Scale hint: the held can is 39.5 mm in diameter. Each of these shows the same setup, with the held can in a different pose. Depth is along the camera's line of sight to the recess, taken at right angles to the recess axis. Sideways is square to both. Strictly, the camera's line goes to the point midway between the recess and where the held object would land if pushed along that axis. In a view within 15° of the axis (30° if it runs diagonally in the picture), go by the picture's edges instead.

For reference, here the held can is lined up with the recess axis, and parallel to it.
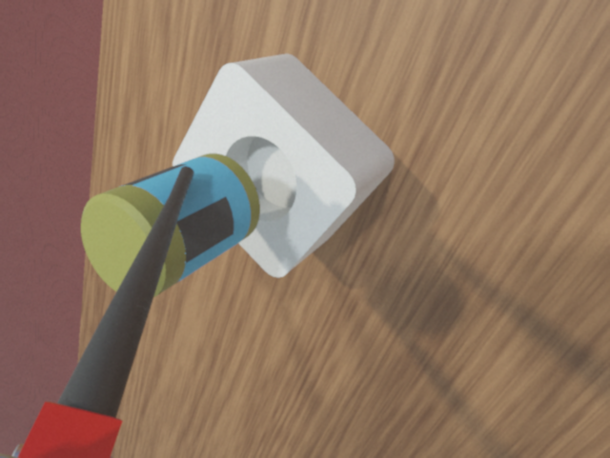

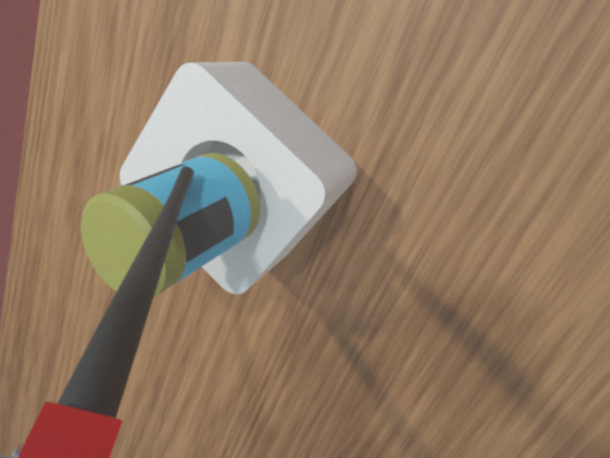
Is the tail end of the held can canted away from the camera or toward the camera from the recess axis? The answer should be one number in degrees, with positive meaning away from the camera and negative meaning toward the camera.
10
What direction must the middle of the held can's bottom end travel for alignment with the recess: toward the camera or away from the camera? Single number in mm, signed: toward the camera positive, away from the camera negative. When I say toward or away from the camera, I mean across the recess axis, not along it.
-4.2
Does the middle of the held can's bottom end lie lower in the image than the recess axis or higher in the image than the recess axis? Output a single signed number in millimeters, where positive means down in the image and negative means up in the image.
4.8

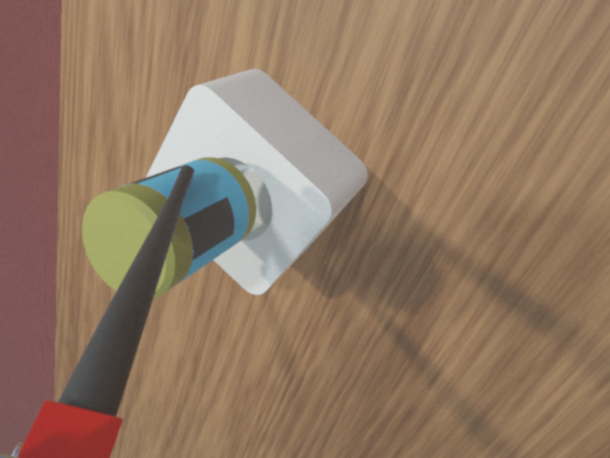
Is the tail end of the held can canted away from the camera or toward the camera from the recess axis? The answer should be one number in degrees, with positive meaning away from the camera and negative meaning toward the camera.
-5
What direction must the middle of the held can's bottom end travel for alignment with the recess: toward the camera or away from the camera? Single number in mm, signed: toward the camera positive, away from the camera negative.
-6.0
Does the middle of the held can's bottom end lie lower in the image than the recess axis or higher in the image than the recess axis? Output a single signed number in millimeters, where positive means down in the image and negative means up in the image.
-3.3

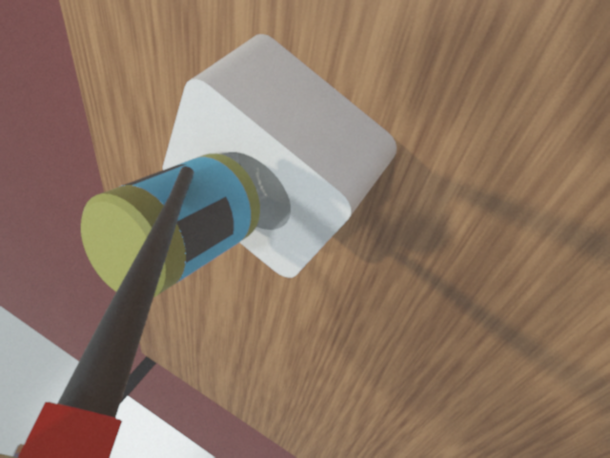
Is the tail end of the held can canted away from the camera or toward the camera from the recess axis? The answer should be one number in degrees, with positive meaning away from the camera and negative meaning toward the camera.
-14
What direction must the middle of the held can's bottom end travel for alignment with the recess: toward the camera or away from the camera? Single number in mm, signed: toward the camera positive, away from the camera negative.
2.1
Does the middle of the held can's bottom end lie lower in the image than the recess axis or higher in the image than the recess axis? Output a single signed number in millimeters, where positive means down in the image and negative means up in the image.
-6.4

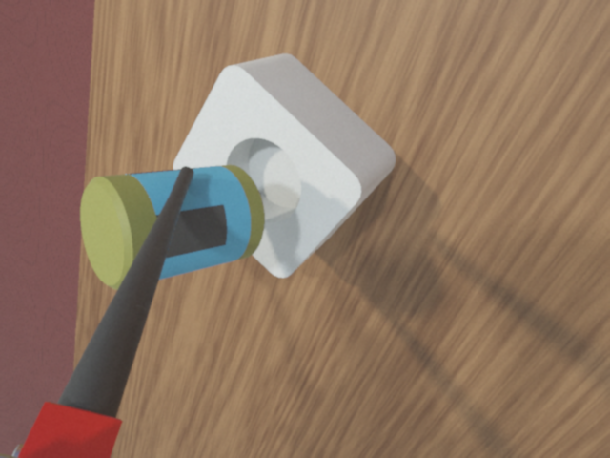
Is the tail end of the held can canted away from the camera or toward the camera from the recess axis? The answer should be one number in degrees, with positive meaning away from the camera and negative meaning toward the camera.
10
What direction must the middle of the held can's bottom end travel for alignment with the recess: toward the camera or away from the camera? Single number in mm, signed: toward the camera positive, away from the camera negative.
-3.1
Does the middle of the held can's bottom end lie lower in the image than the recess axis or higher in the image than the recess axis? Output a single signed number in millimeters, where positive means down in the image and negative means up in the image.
5.7

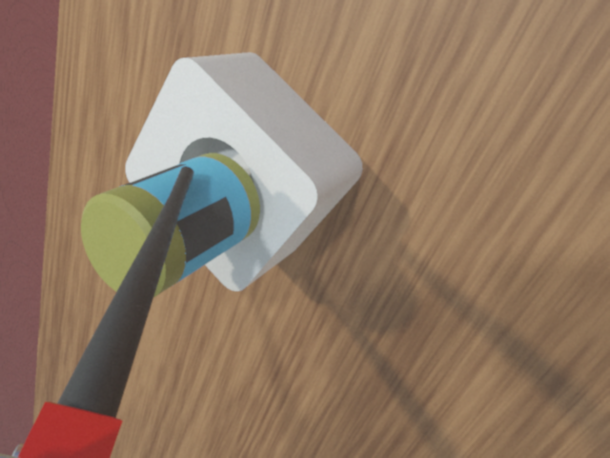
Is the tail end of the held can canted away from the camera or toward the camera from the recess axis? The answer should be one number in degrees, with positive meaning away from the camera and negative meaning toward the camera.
2
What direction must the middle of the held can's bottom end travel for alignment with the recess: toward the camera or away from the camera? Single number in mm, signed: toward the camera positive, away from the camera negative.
-3.4
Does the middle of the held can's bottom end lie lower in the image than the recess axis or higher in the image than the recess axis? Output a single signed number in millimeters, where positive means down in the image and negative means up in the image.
6.3

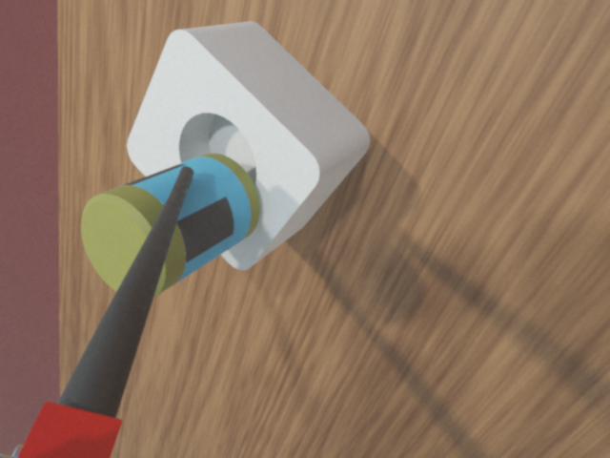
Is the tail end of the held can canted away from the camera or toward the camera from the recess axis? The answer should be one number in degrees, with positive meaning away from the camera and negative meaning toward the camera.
-1
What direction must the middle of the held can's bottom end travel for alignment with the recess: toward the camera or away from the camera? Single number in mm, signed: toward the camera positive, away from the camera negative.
4.2
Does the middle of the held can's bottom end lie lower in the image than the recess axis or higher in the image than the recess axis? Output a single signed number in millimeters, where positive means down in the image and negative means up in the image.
14.6

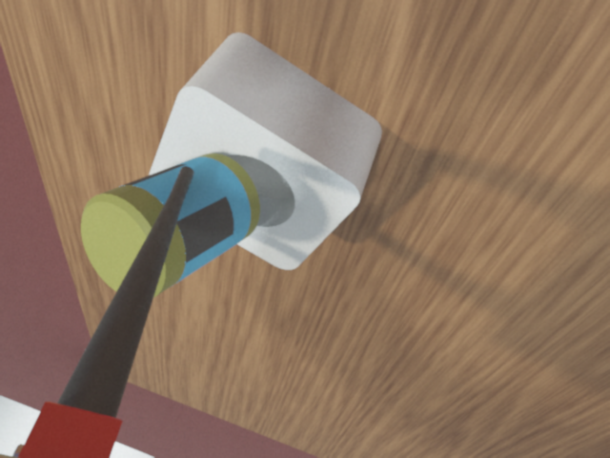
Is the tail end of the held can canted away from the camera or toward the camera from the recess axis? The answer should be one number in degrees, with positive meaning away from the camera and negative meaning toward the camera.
-11
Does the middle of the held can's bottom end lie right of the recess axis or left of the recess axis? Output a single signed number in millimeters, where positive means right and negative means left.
-8.5
